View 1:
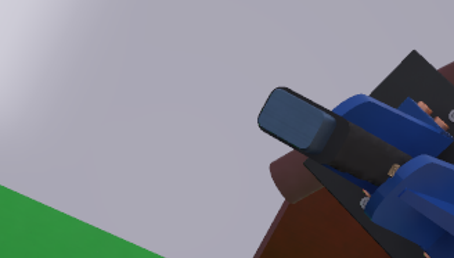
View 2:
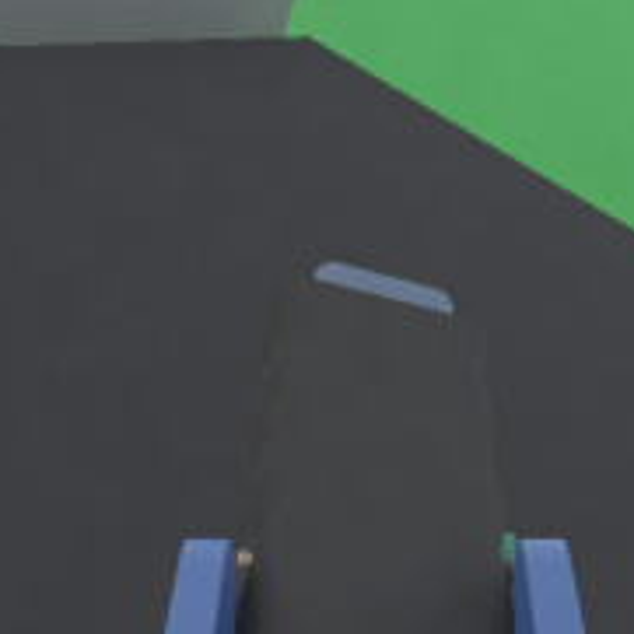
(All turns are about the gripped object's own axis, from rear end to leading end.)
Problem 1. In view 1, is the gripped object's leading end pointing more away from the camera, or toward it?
Toward
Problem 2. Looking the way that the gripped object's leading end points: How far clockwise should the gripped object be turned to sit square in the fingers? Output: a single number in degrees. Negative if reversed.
-16
